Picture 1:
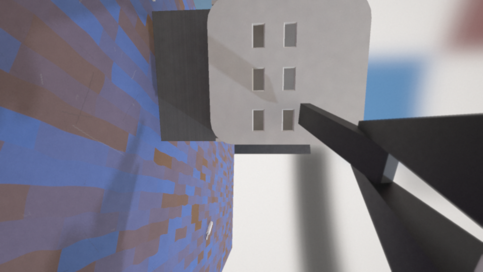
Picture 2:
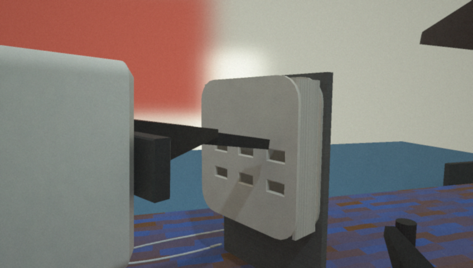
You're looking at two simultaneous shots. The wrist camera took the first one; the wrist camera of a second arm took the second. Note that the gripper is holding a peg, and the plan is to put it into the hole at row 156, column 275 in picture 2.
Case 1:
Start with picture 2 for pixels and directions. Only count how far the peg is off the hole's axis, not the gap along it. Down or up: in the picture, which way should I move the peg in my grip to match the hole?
down

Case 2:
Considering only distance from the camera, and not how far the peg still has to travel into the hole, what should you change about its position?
Move it closer to the camera

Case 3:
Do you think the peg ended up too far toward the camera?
No

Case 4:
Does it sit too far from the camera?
Yes.

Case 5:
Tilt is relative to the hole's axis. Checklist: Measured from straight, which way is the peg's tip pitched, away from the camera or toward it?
The tip is pitched 13° away from the camera.

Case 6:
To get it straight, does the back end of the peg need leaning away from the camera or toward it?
Away from the camera

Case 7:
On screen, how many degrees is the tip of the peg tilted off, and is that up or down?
7°, down

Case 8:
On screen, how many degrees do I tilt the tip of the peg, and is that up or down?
7°, up

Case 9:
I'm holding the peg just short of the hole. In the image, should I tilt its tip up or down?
Up
